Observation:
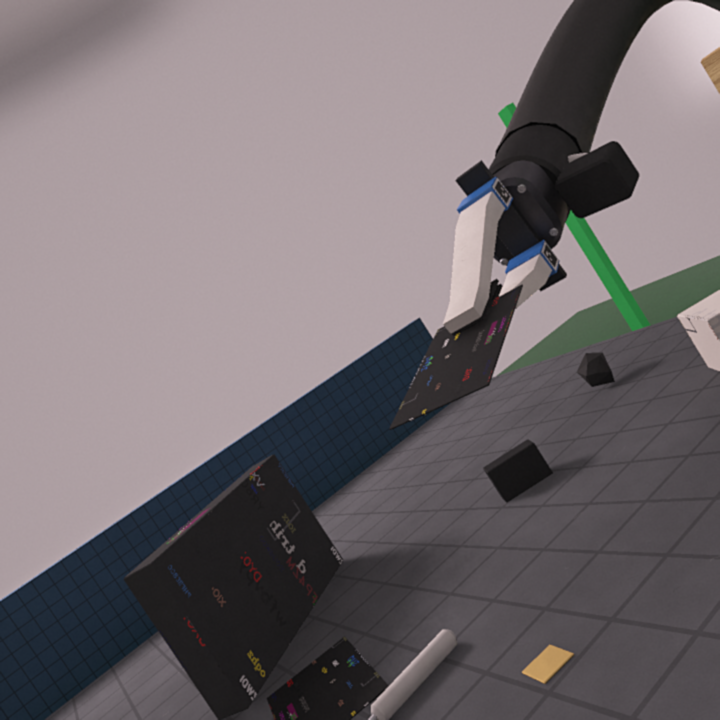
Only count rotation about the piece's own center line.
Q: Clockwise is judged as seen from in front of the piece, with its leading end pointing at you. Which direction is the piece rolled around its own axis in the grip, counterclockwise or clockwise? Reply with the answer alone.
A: clockwise
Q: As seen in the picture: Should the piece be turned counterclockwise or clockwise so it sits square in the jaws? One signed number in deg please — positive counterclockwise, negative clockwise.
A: 2
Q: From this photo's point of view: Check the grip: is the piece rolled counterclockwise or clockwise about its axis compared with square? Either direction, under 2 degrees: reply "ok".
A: ok
